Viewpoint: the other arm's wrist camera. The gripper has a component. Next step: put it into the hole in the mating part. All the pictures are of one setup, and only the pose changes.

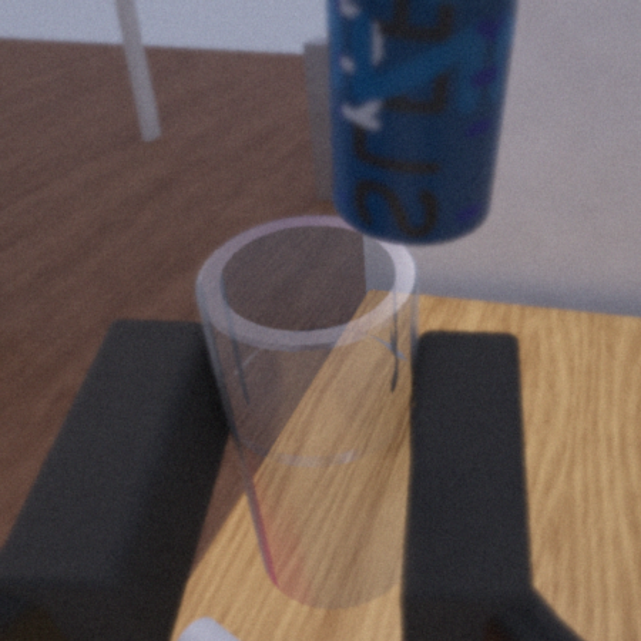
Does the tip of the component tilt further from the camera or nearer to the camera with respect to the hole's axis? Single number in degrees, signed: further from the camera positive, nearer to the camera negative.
3
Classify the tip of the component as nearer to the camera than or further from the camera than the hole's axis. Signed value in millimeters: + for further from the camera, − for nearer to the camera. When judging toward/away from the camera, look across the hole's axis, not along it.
-2.0
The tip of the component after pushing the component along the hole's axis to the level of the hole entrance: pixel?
(412, 281)

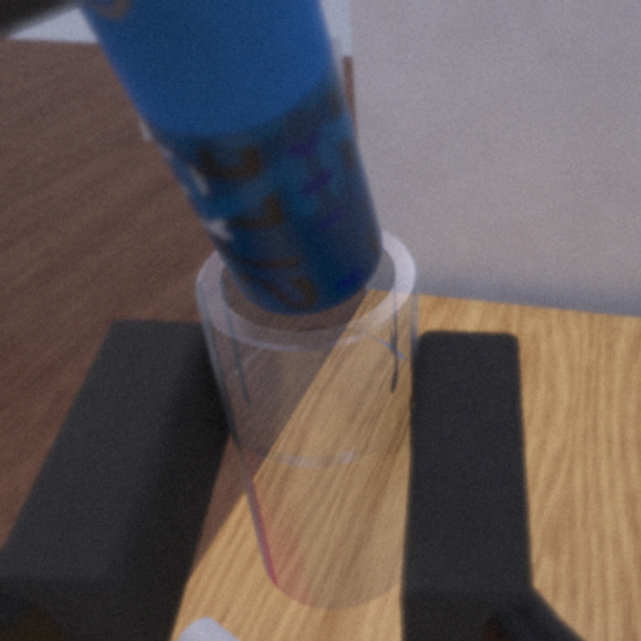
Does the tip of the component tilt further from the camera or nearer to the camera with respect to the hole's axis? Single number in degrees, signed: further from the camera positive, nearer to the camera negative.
15
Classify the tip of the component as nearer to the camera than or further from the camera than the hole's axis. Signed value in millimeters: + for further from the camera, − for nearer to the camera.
-2.2
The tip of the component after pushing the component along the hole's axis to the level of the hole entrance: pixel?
(312, 287)
